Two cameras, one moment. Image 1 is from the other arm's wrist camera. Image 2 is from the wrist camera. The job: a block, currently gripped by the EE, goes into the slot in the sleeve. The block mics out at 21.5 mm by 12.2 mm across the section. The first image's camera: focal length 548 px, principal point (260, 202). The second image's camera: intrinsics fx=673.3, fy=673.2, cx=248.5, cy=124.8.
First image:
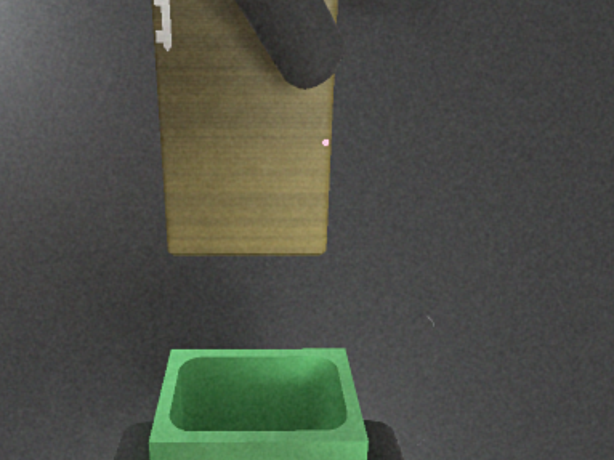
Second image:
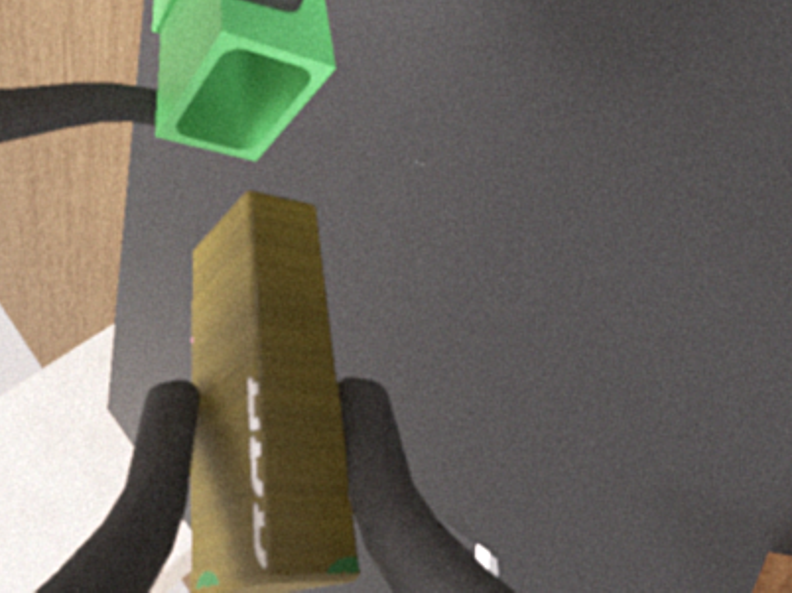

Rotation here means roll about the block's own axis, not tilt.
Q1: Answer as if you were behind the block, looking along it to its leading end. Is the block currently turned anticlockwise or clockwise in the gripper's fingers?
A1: clockwise
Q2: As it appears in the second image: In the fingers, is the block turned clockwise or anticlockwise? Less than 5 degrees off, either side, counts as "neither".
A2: clockwise
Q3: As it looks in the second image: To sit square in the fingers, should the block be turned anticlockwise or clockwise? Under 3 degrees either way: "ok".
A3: anticlockwise
